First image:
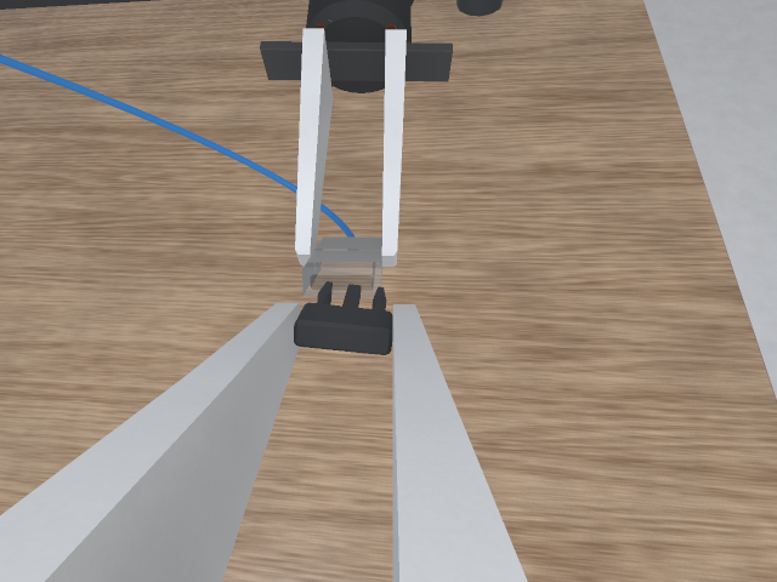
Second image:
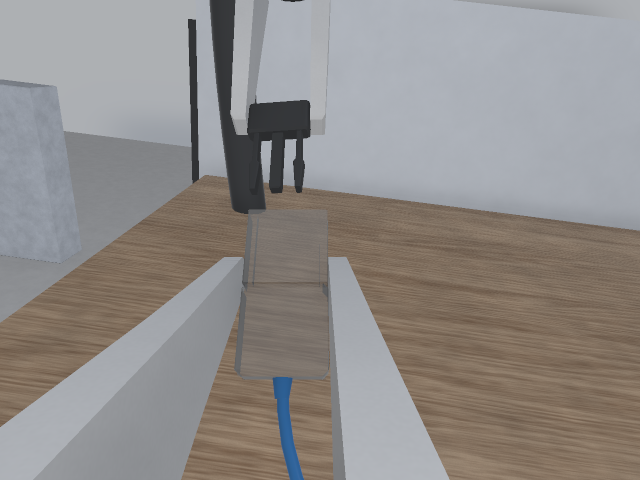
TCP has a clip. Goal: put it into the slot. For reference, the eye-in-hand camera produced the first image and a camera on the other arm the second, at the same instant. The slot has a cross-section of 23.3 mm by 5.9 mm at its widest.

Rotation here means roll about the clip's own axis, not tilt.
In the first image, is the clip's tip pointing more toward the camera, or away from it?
away

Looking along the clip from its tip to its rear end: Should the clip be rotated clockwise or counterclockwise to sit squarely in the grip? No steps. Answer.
clockwise

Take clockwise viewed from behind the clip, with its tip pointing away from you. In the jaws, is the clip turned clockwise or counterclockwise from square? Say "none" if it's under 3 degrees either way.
clockwise

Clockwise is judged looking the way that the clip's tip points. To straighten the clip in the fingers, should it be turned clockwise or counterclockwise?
counterclockwise
